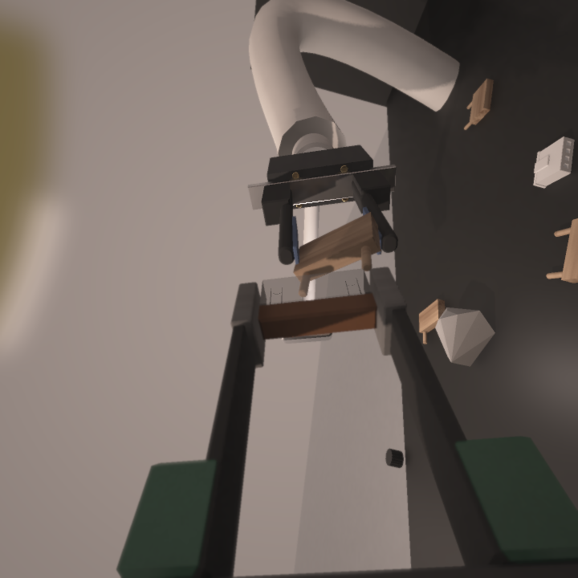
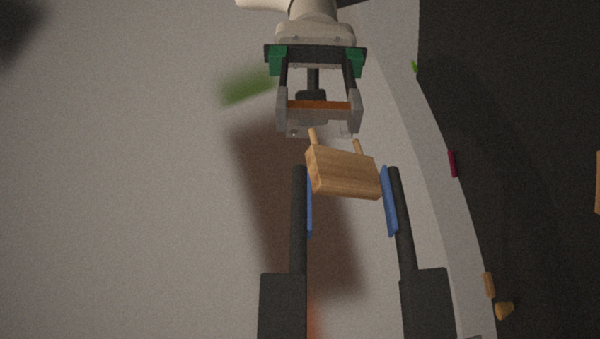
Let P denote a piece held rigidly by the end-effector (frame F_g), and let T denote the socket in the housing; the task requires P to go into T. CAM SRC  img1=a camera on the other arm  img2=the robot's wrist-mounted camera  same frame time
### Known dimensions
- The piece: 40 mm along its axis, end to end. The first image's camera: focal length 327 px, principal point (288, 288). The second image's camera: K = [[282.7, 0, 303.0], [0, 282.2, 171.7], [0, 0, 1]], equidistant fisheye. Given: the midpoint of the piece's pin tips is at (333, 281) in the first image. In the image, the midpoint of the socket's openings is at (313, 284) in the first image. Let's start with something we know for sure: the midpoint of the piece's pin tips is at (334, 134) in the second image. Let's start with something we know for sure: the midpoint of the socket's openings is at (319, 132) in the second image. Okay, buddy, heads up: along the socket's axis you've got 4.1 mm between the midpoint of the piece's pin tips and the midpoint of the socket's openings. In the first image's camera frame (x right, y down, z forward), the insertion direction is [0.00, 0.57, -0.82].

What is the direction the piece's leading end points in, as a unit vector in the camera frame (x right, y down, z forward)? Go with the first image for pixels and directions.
[-0.16, 0.61, -0.78]
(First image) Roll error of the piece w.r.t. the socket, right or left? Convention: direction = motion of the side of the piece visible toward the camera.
left
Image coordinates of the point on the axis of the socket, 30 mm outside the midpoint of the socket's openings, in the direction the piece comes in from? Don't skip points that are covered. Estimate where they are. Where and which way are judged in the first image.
(309, 249)
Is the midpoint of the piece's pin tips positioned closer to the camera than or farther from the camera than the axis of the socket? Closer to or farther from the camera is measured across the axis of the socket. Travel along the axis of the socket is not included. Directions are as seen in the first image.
farther
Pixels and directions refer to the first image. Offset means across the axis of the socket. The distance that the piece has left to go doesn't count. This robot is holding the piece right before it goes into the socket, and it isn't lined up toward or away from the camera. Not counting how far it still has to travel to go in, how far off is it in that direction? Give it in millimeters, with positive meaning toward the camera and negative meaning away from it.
-3 mm
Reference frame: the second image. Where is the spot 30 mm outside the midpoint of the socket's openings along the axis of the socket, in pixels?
(321, 173)
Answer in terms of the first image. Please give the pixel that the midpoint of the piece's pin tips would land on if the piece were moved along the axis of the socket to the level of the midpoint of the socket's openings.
(334, 287)
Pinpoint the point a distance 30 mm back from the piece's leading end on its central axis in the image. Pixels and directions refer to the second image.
(347, 177)
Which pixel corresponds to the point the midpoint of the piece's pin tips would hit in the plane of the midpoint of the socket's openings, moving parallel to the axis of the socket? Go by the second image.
(333, 129)
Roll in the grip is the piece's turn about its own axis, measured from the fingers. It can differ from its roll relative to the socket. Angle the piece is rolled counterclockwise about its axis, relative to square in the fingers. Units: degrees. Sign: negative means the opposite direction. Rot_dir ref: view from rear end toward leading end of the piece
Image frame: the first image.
-26
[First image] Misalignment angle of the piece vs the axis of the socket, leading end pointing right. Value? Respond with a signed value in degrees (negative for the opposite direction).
-10
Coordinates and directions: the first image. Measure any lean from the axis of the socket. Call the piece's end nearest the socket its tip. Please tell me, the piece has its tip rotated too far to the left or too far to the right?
Too far to the left.
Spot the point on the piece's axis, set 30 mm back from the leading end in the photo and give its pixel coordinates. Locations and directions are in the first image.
(336, 245)
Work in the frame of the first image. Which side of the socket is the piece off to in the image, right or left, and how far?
Right, 8 mm
